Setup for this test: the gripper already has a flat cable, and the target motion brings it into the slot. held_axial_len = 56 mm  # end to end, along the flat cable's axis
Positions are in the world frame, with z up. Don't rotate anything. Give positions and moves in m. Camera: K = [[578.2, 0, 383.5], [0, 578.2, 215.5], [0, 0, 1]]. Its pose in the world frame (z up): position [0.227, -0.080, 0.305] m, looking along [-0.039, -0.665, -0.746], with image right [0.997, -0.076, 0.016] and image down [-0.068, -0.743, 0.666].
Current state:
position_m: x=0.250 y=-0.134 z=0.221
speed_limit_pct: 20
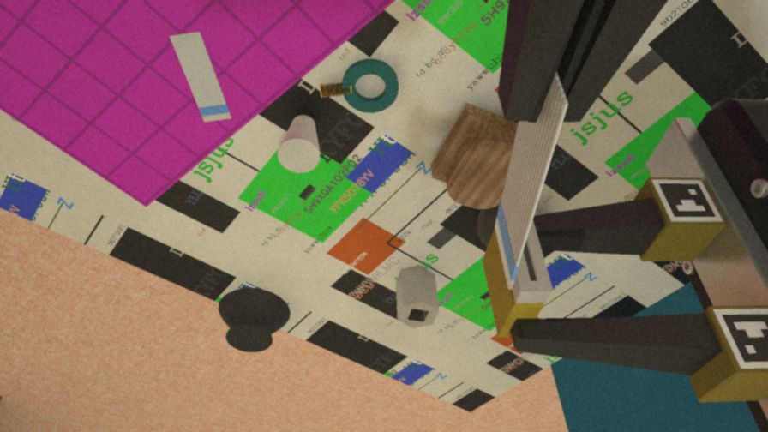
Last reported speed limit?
20%

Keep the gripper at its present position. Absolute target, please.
x=0.250 y=-0.134 z=0.221
